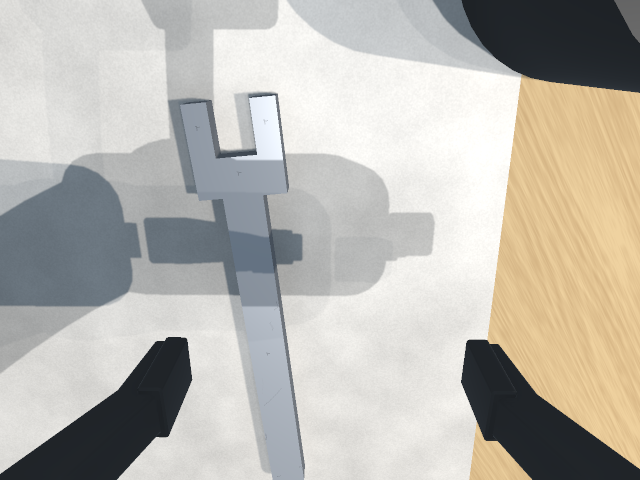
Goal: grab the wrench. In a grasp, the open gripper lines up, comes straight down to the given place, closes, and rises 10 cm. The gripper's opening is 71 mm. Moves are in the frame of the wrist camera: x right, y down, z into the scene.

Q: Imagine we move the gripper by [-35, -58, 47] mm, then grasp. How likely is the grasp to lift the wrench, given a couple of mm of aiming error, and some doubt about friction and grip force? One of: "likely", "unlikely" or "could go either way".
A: could go either way

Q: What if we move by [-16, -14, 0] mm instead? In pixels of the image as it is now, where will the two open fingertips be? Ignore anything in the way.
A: [128, 307] and [400, 309]

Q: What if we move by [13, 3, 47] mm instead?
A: [261, 335] and [458, 337]
